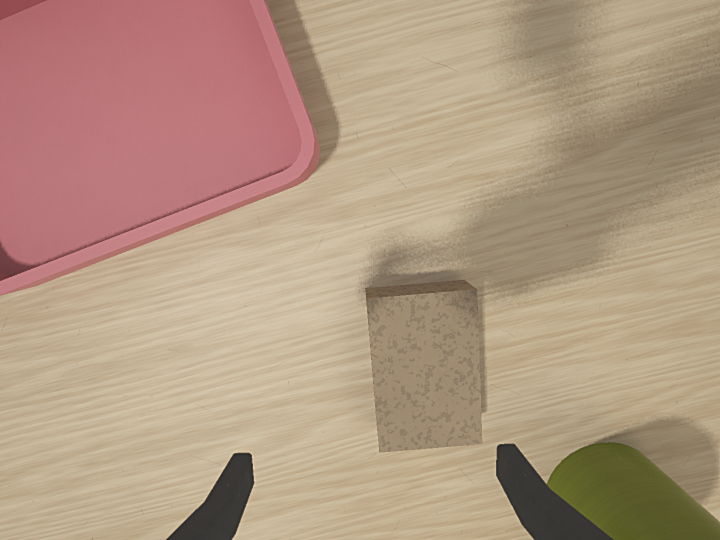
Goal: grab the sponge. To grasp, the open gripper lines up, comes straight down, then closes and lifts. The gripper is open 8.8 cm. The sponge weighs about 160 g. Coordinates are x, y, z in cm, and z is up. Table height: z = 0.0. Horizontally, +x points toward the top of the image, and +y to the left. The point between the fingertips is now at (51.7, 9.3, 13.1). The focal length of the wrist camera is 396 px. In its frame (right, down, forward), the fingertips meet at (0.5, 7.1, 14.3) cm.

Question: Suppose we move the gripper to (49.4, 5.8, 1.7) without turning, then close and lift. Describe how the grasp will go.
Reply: It's held firmly, and lifts cleanly.

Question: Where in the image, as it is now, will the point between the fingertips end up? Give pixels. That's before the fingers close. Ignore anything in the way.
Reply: (419, 382)

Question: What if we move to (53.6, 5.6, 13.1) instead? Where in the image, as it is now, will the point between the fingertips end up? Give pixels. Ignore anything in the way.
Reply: (478, 418)

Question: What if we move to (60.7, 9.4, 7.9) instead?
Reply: (369, 210)
